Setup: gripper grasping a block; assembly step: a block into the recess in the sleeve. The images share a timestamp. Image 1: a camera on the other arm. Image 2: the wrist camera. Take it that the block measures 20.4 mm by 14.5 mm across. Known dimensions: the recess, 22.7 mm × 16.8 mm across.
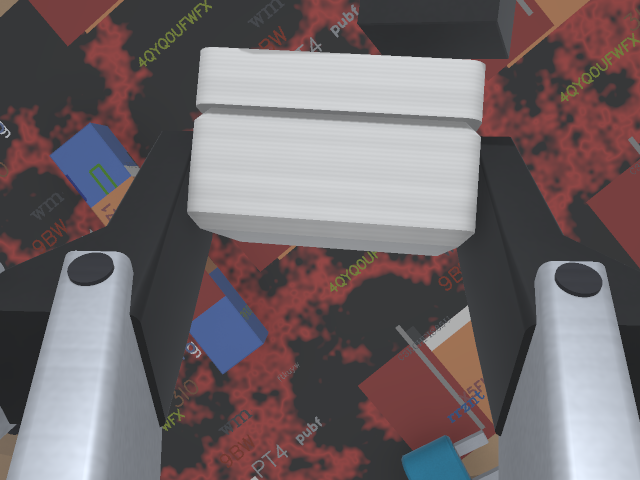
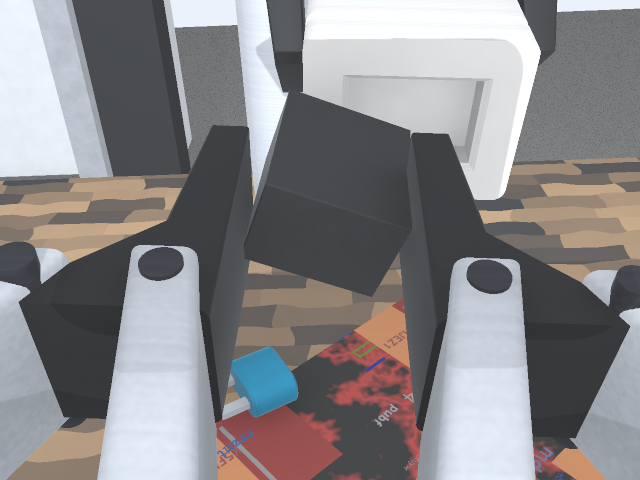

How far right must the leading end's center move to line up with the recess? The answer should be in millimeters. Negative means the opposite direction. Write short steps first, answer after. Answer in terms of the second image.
Leading end at (336, 144), recess at (411, 125)
Gap along the axis ≈ 7.8 mm
Pushed straight in, it lands at (336, 119)
Its miss has a component of 74.8 px left
Scale that way ≈ 5.73 px/mm
Offset = 74.8 / 5.73 = 13.1 mm
Answer: 13.1
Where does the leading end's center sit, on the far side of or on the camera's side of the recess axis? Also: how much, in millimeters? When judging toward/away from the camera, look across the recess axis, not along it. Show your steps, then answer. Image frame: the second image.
The second image: leading end at (336, 144), recess at (411, 125)
The first image: leading end at (434, 42), recess at (344, 89)
Let g be the gap along the axis, d the offset away from the second image's camera, and s the offset to the right in the second image
s ≈ -13.1 mm
In the second image it looks 1.2 mm out along the axis: 0.54 g + 0.83 d + 0.09 s = 1.2
In the first image it looks 7.9 mm out along the axis: 0.96 g - 0.28 d + 0.01 s = 7.9
Solving: g = 7.7 mm, d = -2.2 mm
Answer: 2.2 mm to the camera's side
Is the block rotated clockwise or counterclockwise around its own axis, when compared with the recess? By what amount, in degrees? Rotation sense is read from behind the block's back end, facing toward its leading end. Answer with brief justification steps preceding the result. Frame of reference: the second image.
Across its leading end, its midline runs from (277, 124) to (393, 163)
Matched to the recess, that would run from (275, 140) to (397, 148)
So it's rolled about 18° clockwise
Answer: 18° clockwise
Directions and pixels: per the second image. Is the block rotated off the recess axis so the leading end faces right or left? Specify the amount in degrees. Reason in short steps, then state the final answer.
Leading end at (336, 144)
20 mm back along its center line: (325, 222)
If it were straight, that would be at (334, 223)
The difference has a component of 8.4 px left
At about 6.94 px/mm, that's 8.4 / 6.94 = 1.2 mm
Its back end leans asin(1.2 / 20) = 3° that way, so its leading end points right
Answer: 3° right
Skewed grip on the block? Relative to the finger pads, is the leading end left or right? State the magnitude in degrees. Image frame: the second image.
4° right
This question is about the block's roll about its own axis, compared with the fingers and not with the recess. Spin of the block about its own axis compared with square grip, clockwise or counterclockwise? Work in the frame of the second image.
clockwise
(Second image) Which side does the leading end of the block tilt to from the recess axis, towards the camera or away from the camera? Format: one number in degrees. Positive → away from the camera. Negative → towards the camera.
1
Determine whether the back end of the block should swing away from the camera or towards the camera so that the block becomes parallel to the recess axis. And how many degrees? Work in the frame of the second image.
1° away
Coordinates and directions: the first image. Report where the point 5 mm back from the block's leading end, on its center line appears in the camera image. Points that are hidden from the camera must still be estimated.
(439, 10)
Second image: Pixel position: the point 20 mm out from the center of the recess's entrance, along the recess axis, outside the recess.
(421, 196)
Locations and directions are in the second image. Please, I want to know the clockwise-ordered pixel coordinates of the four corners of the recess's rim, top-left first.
(349, 80), (485, 84), (469, 166), (345, 162)
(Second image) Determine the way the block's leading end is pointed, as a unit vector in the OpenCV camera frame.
[0.09, -0.67, 0.74]
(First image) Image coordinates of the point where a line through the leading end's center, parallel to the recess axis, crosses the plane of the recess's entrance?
(431, 92)
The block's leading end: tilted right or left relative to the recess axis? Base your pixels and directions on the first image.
left
